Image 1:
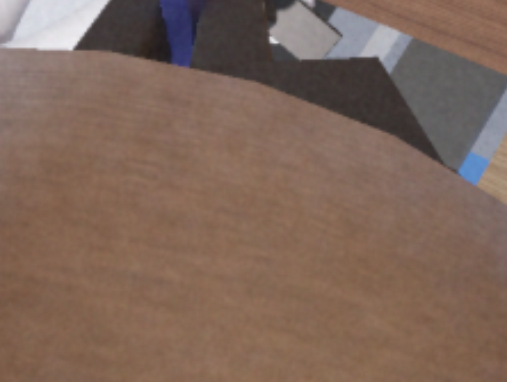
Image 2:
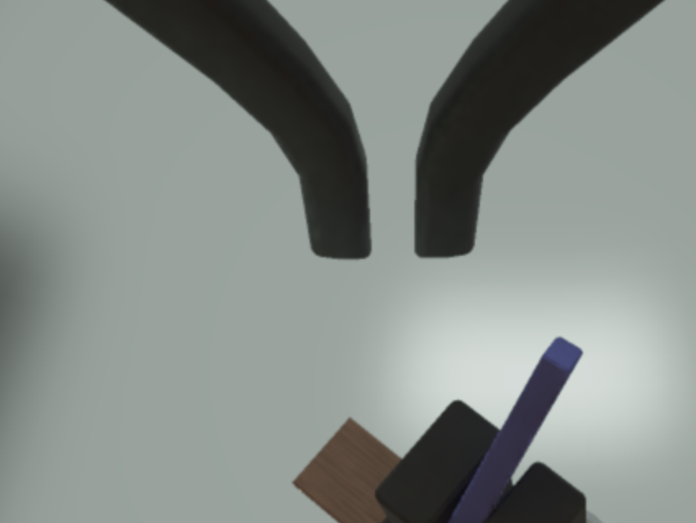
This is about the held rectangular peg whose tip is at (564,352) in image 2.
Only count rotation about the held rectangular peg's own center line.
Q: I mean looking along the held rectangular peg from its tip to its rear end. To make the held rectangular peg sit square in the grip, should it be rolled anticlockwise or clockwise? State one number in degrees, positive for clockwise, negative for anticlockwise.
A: 12
